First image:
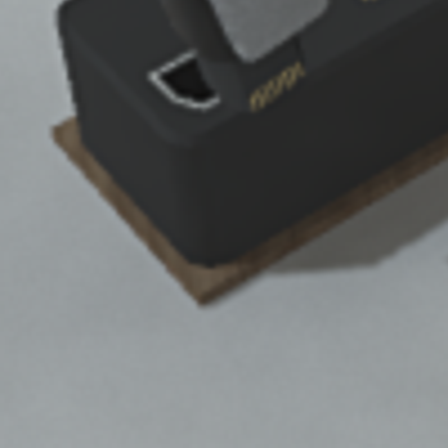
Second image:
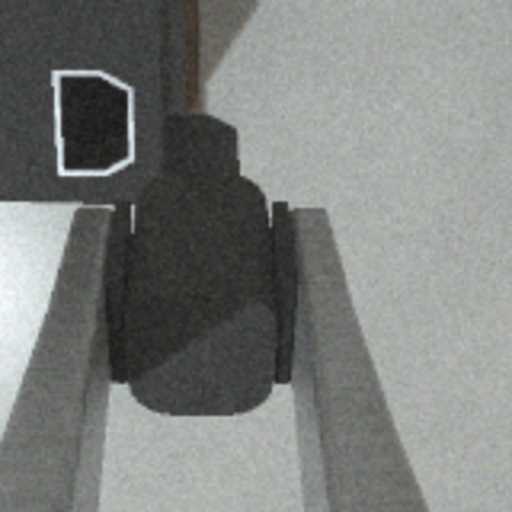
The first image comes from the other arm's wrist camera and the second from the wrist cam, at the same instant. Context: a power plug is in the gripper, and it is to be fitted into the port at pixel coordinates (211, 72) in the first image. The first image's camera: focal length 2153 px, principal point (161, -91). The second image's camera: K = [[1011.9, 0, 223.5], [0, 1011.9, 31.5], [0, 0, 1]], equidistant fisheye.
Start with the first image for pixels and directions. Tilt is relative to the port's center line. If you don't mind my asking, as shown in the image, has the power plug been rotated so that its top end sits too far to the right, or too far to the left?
Its top end sits 8° too far to the left.
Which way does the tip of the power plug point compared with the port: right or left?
Right
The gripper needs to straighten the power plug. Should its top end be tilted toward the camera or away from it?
away
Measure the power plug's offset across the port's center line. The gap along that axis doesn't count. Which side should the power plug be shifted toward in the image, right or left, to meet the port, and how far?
Left, 7 mm
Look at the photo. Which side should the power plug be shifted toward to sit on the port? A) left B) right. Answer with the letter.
A
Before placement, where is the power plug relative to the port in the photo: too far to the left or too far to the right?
It's too far to the right.
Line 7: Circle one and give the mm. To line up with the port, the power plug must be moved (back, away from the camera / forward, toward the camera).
Back, away from the camera, 14 mm
